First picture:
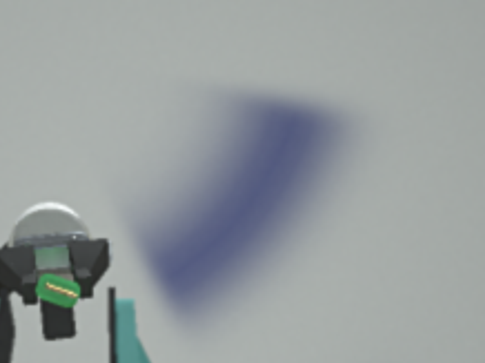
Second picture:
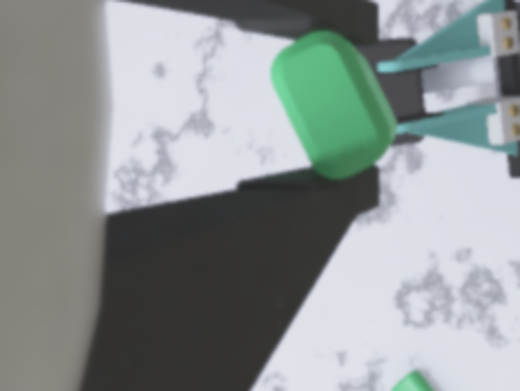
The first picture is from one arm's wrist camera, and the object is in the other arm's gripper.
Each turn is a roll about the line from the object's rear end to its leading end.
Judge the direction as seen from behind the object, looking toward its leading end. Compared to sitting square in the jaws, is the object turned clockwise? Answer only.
No
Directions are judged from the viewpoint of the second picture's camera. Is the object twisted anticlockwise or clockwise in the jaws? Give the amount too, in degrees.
26 degrees anticlockwise
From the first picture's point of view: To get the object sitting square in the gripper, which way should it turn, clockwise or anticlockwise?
Anticlockwise
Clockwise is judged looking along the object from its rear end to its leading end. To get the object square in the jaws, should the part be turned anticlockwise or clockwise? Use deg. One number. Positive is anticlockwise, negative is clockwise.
-26
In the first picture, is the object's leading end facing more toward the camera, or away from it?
Toward
